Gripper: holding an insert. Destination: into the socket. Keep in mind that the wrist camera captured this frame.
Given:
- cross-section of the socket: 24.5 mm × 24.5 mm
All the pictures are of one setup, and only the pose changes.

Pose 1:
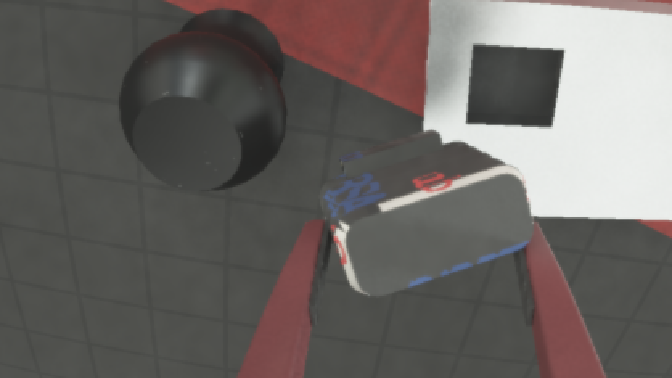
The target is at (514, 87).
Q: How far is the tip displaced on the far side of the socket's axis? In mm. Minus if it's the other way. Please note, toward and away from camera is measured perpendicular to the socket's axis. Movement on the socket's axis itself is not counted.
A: 12.2
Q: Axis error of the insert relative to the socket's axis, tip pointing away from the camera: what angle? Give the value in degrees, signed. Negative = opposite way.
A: 24
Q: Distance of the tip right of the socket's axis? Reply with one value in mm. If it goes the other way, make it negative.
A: -32.2
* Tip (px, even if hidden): (397, 187)
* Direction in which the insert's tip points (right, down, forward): [-0.22, -0.22, 0.95]

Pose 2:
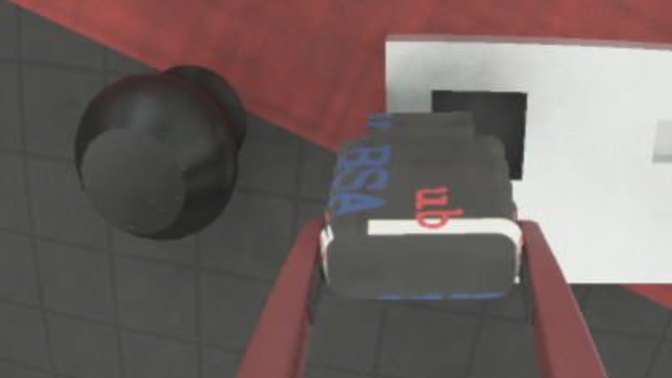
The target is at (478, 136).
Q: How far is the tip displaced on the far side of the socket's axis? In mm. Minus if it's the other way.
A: 1.2
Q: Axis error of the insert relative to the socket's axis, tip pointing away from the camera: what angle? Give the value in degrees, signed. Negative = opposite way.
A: -7
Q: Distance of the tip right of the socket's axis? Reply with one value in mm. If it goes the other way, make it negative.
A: -14.2
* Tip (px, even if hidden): (421, 154)
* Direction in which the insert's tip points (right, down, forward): [0.00, -0.53, 0.85]

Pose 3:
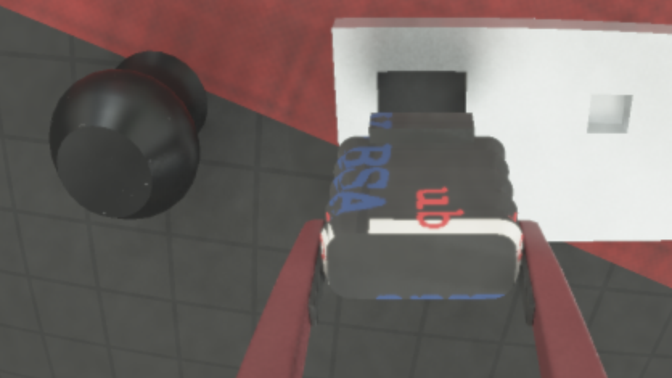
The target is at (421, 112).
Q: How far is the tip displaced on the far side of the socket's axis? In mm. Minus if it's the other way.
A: 0.0
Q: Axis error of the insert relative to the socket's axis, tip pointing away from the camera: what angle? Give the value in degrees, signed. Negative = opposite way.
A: 0
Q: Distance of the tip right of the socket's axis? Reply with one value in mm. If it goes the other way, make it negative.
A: 0.0
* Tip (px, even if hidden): (421, 154)
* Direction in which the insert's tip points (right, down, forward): [0.00, -0.53, 0.85]

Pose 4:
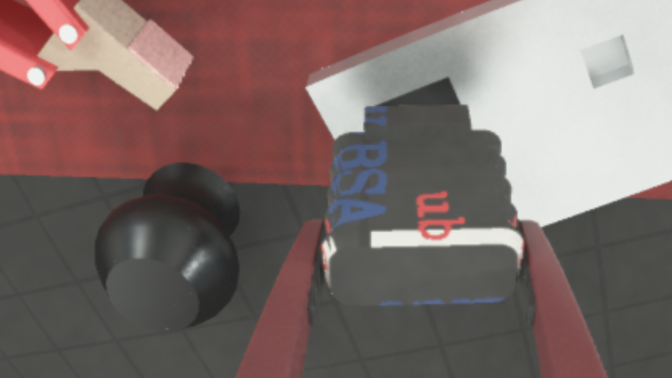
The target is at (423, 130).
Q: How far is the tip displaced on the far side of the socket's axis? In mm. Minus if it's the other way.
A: -6.6
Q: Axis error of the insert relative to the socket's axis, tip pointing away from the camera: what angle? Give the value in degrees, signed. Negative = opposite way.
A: -5
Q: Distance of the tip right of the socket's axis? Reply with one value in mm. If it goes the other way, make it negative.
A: -2.0
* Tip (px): (416, 145)
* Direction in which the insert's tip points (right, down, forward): [-0.04, -0.62, 0.78]
